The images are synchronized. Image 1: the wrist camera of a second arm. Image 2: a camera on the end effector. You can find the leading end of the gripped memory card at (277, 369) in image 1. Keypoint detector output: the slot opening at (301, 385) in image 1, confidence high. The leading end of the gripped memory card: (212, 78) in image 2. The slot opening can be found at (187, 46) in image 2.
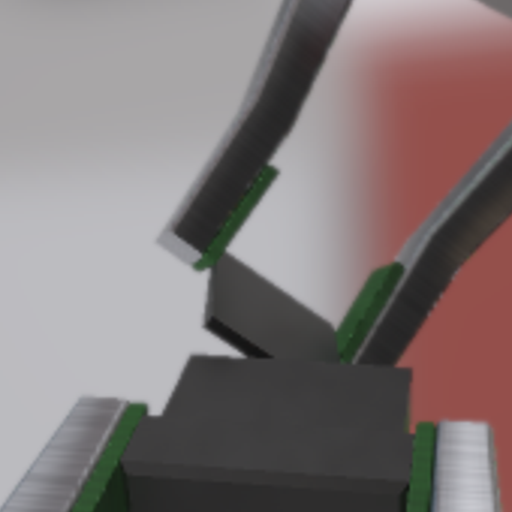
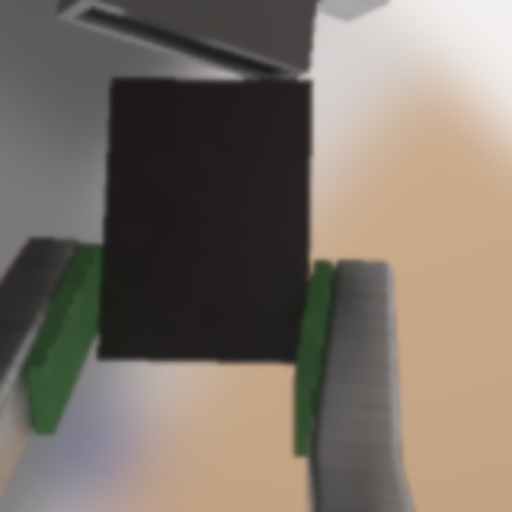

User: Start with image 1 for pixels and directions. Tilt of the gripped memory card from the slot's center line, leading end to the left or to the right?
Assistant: right
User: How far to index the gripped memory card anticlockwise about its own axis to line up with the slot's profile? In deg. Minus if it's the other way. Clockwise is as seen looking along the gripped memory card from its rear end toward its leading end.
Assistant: -38
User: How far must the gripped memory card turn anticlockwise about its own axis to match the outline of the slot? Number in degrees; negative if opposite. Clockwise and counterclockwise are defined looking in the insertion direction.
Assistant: -38
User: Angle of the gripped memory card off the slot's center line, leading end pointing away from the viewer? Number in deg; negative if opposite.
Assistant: -15
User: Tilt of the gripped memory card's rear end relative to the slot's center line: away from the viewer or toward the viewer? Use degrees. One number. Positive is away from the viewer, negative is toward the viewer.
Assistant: 15
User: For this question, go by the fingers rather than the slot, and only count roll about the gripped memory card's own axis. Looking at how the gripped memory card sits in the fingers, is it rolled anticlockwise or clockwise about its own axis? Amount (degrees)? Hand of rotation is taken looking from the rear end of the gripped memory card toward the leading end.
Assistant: 1° clockwise
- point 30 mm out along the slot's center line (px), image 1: (334, 272)
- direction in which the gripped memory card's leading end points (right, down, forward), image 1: [0.13, 0.19, -0.97]
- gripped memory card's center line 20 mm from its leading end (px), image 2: (206, 252)
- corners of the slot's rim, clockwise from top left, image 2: (80, 18), (94, 8), (286, 71), (269, 78)
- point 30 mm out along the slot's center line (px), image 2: (146, 310)
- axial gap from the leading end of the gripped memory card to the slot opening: 3.0 mm
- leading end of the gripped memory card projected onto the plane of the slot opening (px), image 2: (215, 54)
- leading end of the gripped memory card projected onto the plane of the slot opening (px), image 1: (273, 382)
